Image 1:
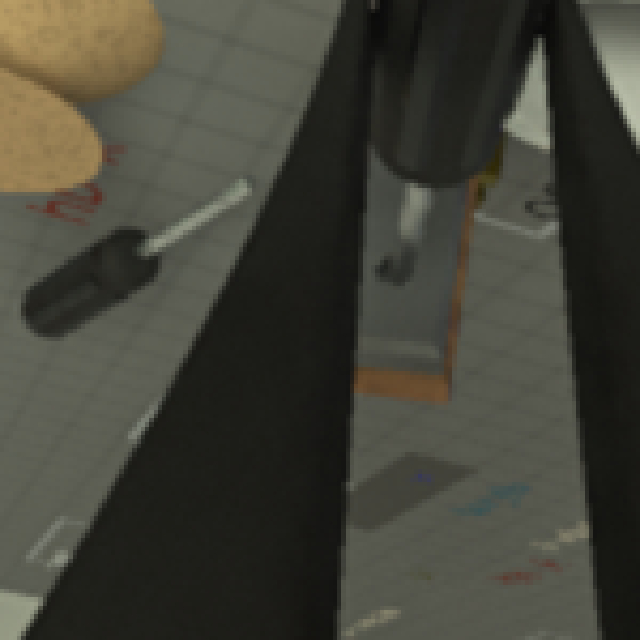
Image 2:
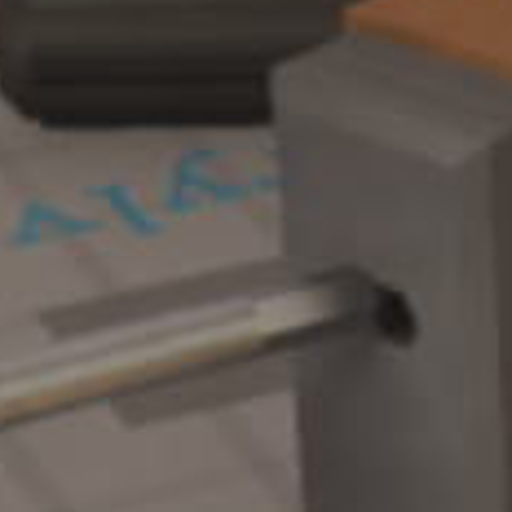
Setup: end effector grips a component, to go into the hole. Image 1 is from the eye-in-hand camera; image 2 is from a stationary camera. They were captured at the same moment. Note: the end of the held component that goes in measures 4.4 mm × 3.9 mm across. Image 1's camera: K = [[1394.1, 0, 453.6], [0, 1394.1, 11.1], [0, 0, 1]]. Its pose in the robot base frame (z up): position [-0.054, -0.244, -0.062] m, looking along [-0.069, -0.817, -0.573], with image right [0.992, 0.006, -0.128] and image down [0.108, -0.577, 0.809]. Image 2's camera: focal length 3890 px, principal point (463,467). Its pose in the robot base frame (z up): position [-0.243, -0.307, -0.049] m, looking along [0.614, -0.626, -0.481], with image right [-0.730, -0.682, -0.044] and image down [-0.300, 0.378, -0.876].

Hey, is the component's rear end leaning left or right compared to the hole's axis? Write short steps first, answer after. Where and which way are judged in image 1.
Tip at (399,275)
50 mm back along its center line: (423,172)
If it were straight, that would be at (390,130)
The difference has a component of 30.1 px right
At about 6.93 px/mm, that's 30.1 / 6.93 = 4.3 mm
Its rear end leans asin(4.3 / 50) = 5° that way, so its tip points left
Final answer: right
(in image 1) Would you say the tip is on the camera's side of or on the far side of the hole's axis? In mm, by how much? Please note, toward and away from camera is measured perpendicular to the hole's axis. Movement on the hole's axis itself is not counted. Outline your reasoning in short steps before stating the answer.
Image 1: tip at (399,275), hole at (389,268)
Image 2: tip at (361,295), hole at (388,319)
Let g be the gap along the axis, d the offset away from image 1's camera, and s the offset to the right in image 1
s ≈ 1.7 mm
In image 1 it looks -1.4 mm out along the axis: 0.42 g + 0.91 d - 0.01 s = -1.4
In image 2 it looks 0.9 mm out along the axis: 0.78 g + 0.24 d + 0.58 s = 0.9
Solving: g = 0.4 mm, d = -1.7 mm
Final answer: camera's side, 1.7 mm
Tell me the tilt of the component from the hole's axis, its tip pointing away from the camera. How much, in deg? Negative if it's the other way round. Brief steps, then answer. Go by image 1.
If it were straight, the component would be seen about 25° from end-on
It's seen about 17° from end-on
Its rear end leans 25 - 17 = 8° towards the camera, so its tip points away from the camera
Final answer: 8
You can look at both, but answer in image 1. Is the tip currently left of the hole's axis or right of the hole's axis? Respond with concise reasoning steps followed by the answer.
Tip at (399,275), hole at (389,268)
Gap along the axis ≈ 0.5 mm
Pushed straight in, it lands at (399,276)
Its miss has a component of 9.7 px right
Scale that way ≈ 5.71 px/mm
Offset = 9.7 / 5.71 = 1.7 mm
Final answer: right
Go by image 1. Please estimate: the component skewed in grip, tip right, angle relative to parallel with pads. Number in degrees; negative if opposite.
-6
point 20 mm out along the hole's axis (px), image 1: (385,216)
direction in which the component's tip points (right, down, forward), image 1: [-0.10, 0.46, 0.88]
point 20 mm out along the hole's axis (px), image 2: (169,431)
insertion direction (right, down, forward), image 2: [0.68, -0.38, 0.63]
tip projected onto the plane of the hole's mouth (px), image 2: (365,292)
